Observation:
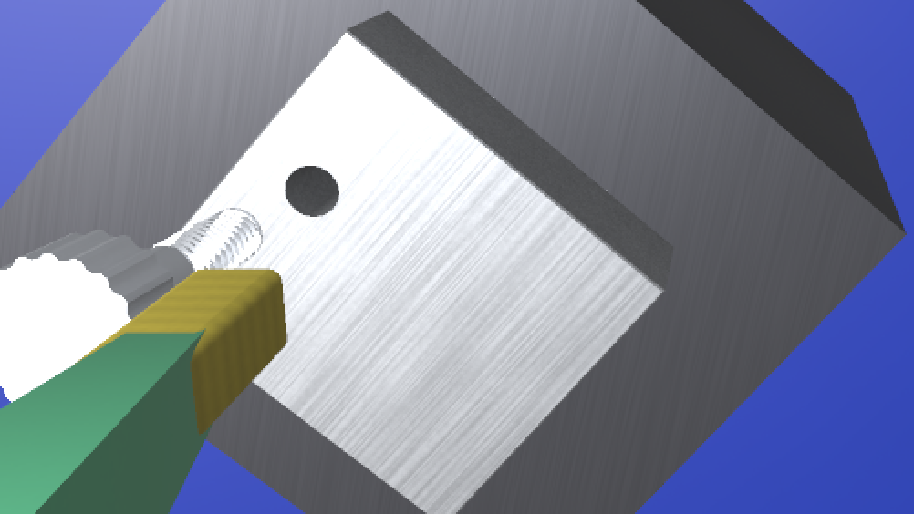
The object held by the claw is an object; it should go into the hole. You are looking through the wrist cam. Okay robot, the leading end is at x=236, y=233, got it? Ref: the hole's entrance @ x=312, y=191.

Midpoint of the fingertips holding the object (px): x=115, y=308
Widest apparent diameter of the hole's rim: 55 px
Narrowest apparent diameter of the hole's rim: 50 px
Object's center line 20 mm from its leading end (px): x=141, y=289
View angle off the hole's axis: 29.7°
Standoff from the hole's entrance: 27.2 mm
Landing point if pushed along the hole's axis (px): x=317, y=173
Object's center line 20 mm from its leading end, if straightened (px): x=155, y=295

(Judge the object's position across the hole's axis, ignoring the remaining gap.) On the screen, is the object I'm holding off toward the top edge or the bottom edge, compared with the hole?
top

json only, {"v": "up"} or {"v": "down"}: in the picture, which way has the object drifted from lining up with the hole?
{"v": "up"}

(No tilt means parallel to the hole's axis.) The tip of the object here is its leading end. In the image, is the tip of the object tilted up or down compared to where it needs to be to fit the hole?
down

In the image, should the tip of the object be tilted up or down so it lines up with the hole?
up

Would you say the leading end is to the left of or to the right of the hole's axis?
Right

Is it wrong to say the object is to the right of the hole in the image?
No

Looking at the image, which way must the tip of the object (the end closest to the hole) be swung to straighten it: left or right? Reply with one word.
left
